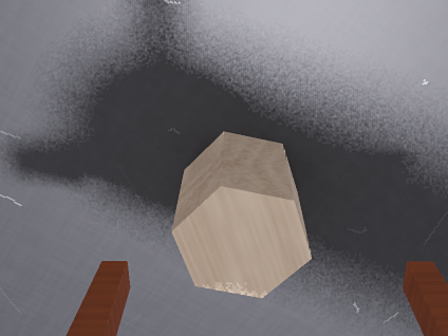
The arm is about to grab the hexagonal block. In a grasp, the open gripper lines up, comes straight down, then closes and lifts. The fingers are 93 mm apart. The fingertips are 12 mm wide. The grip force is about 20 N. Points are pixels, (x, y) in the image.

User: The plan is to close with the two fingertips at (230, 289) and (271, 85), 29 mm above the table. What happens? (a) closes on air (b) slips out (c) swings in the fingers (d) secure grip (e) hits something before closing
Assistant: d
